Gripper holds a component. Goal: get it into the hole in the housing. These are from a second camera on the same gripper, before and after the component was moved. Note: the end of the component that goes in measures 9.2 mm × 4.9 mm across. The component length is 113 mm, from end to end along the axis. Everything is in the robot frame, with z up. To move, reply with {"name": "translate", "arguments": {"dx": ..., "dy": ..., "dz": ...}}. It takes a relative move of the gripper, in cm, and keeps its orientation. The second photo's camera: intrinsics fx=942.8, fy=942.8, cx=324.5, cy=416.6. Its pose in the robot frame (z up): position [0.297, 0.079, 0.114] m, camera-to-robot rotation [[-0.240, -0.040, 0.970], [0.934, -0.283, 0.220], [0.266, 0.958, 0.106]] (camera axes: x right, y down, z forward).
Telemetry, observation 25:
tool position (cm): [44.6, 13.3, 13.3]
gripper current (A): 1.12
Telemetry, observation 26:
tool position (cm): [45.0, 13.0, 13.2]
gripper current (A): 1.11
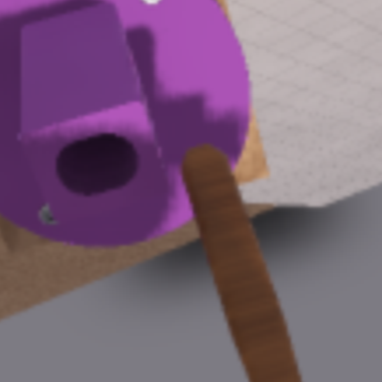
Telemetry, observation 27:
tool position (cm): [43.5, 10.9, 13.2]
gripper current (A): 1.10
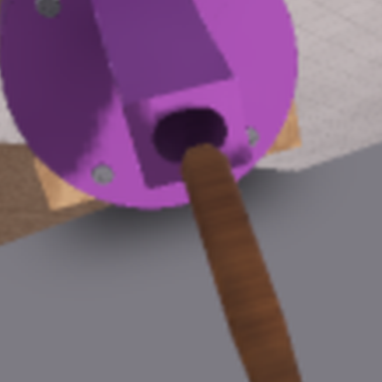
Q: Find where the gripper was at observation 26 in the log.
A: [45.0, 13.0, 13.2]

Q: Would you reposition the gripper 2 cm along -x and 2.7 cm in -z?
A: {"name": "translate", "arguments": {"dx": -2.0, "dy": 0.0, "dz": -2.7}}

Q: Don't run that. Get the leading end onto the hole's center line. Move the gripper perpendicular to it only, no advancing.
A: {"name": "translate", "arguments": {"dx": 0.2, "dy": 0.0, "dz": 0.3}}
